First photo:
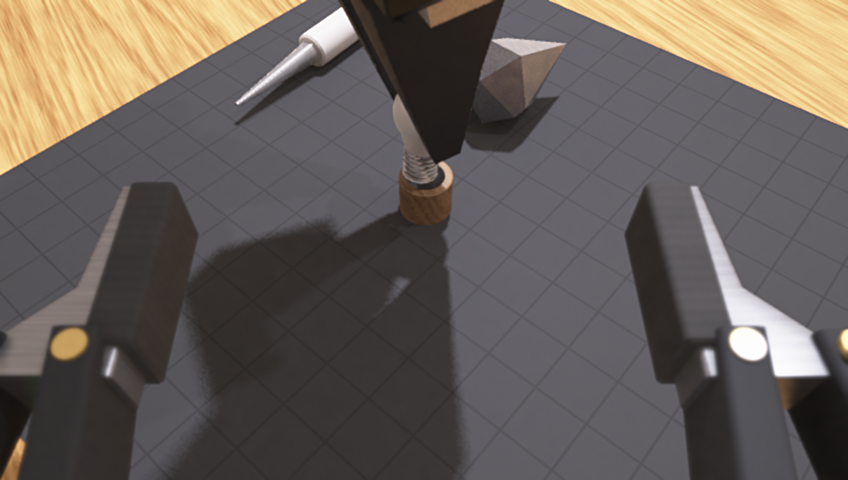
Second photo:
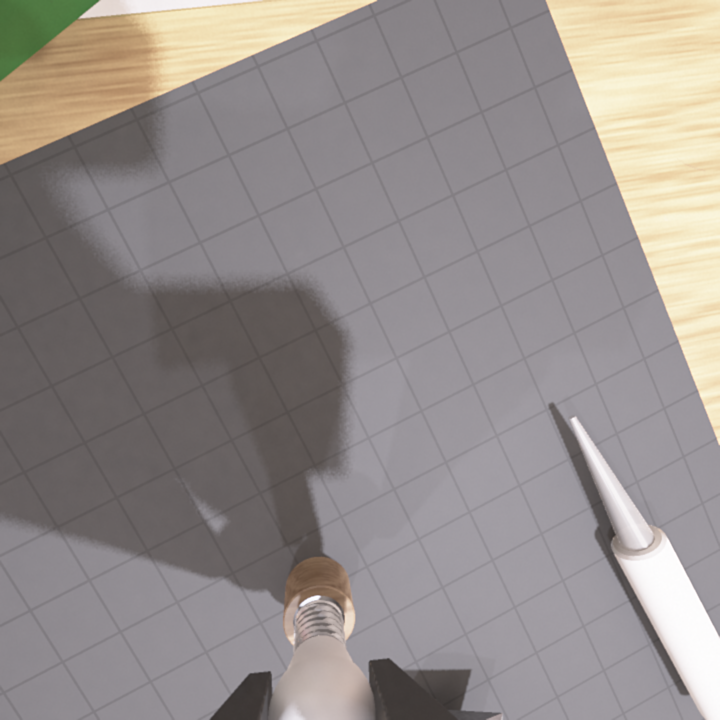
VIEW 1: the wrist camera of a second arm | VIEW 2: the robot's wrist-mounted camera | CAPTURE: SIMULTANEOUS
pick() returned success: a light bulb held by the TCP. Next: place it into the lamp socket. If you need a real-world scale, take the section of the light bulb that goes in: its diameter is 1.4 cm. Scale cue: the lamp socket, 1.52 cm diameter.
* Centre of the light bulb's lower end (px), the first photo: (419, 172)
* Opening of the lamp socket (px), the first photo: (425, 175)
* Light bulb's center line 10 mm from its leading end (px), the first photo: (422, 152)
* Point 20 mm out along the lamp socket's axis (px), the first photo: (425, 137)
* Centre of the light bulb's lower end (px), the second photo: (318, 619)
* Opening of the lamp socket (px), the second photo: (319, 620)
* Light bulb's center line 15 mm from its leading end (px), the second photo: (320, 662)
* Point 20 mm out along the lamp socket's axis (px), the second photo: (321, 672)
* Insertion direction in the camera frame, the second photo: [-0.11, -0.08, 0.99]
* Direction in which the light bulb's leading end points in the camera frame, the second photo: [-0.11, -0.18, 0.98]
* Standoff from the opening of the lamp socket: 3.1 mm
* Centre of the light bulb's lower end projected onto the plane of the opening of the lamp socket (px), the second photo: (318, 612)
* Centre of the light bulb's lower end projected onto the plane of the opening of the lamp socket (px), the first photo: (420, 177)
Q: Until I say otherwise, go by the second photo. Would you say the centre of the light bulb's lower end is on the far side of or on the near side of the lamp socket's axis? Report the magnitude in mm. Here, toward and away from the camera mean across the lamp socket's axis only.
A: 2.5 mm to the near side
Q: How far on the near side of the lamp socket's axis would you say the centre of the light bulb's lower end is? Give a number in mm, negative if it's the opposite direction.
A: 2.5
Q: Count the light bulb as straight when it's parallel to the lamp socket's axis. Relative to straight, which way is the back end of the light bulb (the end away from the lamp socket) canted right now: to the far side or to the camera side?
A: Far side
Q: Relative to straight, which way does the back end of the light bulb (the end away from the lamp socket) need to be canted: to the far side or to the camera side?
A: Camera side
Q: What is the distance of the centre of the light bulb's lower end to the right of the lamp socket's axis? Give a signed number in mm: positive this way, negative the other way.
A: -0.1
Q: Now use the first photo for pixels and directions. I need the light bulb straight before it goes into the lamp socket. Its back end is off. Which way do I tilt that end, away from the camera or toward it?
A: Toward the camera.
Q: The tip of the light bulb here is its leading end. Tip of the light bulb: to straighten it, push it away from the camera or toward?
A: Away
